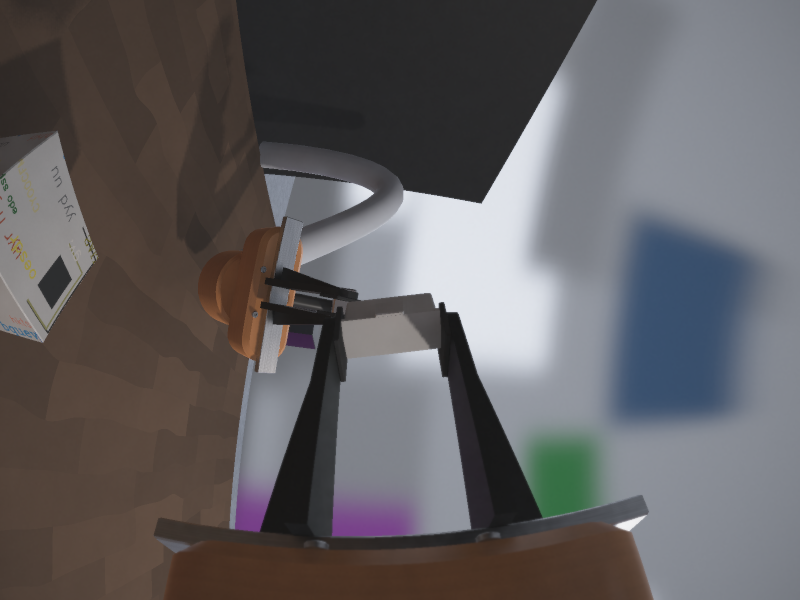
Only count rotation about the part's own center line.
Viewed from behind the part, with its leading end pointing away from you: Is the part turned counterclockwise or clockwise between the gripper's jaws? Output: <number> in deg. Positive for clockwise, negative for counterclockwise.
-4

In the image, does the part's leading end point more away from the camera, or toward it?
Away

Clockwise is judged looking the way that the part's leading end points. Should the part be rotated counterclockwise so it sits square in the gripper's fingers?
No
